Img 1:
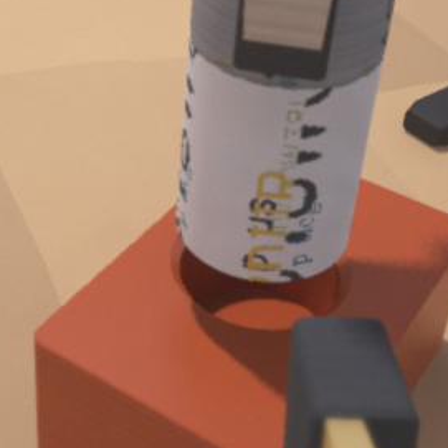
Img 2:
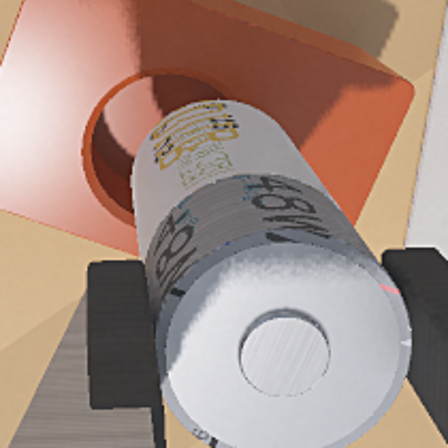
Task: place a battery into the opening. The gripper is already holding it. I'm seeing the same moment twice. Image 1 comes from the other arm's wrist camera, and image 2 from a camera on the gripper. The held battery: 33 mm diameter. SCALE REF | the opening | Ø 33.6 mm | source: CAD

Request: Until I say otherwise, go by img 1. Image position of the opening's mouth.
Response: x=260, y=263
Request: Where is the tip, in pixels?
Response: x=261, y=224
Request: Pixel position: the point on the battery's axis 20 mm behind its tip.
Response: x=273, y=138
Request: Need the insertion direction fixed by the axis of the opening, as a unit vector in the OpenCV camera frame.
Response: [-0.05, 0.83, 0.55]
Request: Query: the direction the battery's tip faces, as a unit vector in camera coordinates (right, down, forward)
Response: [-0.05, 0.83, 0.55]
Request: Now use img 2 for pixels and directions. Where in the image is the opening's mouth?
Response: x=169, y=152
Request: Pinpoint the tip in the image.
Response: x=215, y=180
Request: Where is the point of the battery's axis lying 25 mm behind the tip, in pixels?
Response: x=236, y=233
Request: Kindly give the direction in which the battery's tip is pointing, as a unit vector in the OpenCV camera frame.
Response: [0.01, -0.20, 0.98]
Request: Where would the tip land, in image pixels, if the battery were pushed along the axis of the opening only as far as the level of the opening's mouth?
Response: x=204, y=152
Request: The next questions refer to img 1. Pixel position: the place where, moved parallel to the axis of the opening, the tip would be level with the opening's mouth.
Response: x=253, y=287
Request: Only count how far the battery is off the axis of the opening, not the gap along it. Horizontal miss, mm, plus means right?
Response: -0.8 mm
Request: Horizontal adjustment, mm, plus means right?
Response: 0.8 mm
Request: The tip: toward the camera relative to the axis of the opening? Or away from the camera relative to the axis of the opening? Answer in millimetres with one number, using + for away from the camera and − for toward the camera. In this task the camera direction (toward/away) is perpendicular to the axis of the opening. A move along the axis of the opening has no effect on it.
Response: -7.6
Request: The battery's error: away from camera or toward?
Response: Toward the camera.
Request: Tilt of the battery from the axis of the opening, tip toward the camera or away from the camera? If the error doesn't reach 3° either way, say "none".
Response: none
